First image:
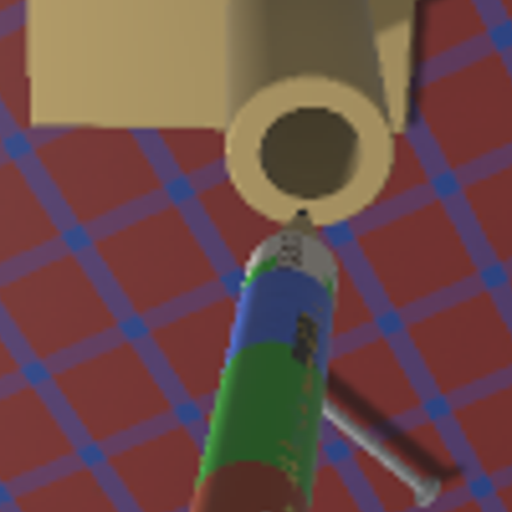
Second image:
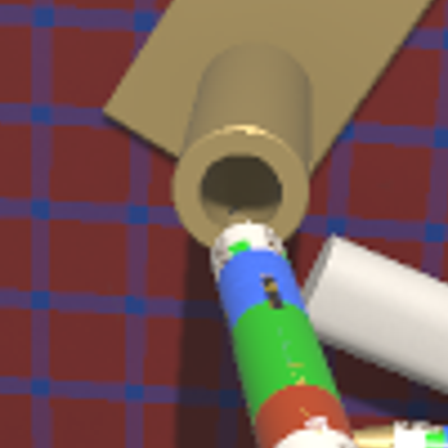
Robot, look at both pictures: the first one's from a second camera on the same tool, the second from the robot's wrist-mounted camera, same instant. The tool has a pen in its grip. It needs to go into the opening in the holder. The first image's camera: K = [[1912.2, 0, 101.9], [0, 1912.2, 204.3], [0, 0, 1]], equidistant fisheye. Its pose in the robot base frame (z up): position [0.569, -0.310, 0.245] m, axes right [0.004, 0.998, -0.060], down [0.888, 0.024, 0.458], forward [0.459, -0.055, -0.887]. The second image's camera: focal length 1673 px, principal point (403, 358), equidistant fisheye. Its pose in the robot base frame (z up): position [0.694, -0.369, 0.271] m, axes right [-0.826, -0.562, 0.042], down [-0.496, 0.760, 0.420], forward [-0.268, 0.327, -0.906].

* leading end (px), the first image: (303, 211)
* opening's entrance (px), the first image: (310, 153)
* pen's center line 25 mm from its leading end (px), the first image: (287, 304)
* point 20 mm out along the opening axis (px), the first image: (318, 237)
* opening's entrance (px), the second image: (240, 193)
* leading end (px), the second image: (233, 211)
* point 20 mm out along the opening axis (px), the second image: (232, 244)
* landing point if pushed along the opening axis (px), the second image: (238, 181)
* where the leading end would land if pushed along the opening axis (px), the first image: (299, 162)
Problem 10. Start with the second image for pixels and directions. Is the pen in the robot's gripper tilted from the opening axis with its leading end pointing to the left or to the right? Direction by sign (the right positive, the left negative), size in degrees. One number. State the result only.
-8
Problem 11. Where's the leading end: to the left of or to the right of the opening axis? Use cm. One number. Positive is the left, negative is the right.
0.06
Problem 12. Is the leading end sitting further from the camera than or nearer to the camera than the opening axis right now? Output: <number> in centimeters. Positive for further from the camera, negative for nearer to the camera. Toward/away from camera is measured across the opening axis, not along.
-0.16
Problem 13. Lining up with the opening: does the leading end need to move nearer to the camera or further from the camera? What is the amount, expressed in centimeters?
further, 0.16 cm
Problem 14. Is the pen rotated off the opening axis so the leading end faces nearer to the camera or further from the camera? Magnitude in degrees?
further, 2°
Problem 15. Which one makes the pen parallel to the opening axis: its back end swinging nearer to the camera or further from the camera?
further
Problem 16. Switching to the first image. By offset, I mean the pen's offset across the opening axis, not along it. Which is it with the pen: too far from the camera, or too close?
Too far from the camera, 1.0 mm.
